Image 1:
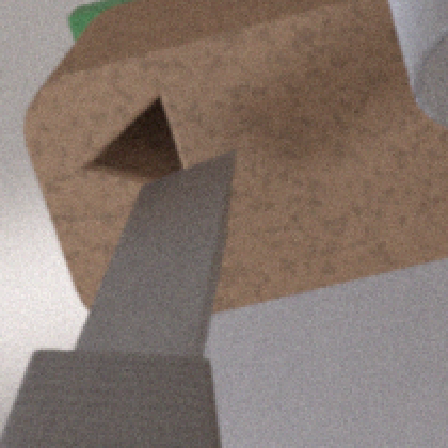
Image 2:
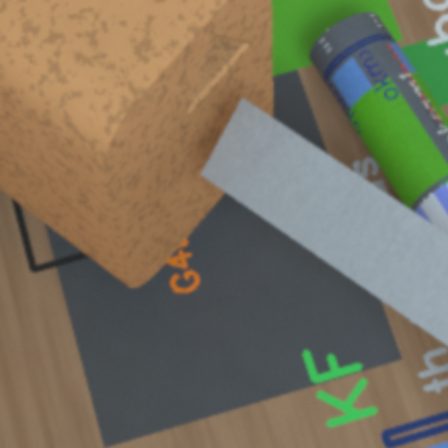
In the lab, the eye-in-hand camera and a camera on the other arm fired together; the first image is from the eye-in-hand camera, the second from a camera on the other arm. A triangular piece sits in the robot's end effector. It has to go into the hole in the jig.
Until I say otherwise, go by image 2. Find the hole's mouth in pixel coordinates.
[218, 64]

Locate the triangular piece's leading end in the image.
[231, 133]

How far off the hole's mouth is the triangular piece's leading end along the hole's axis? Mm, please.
8.1 mm

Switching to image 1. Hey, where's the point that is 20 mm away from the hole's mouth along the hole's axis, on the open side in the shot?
[125, 201]

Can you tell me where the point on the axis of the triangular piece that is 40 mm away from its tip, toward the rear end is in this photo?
[165, 323]

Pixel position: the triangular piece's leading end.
[201, 193]

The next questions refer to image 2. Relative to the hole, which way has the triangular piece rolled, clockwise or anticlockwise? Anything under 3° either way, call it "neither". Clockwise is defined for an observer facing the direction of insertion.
Clockwise

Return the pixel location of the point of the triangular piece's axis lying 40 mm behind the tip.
[405, 251]

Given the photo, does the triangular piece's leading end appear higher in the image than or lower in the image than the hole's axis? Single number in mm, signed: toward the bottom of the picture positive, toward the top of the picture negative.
9.3

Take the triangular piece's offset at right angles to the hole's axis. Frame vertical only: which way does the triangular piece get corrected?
Toward the top

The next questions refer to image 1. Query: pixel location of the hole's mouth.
[146, 151]

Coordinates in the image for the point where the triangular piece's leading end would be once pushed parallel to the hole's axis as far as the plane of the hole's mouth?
[206, 173]

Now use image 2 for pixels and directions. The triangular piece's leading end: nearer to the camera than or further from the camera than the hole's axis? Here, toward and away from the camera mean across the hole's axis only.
Further

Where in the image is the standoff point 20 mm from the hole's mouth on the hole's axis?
[302, 123]

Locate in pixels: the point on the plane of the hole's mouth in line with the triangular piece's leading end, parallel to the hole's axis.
[198, 110]
